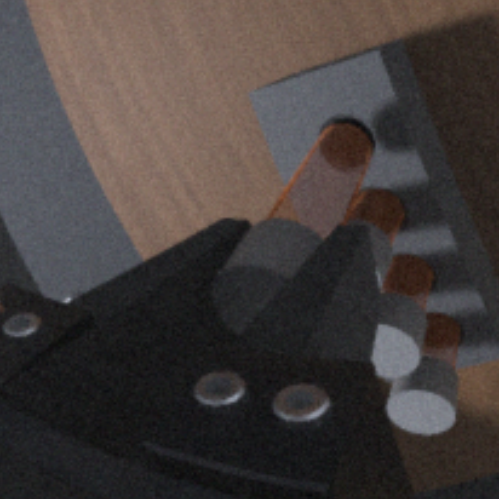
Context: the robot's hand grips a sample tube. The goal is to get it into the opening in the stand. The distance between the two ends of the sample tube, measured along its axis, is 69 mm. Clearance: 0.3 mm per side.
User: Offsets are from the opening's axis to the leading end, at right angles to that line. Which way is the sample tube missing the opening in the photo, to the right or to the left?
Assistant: It's missing it to the right.

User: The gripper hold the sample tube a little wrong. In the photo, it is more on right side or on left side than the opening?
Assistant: Right side

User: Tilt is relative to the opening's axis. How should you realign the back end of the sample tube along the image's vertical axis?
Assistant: Tilt it up

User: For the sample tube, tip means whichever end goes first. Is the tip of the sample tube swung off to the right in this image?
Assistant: No.

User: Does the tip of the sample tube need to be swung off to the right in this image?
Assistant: Yes.

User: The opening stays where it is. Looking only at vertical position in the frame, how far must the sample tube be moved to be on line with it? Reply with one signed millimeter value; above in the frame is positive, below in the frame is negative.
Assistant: -2 mm

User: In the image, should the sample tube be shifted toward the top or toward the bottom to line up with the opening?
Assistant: Toward the bottom
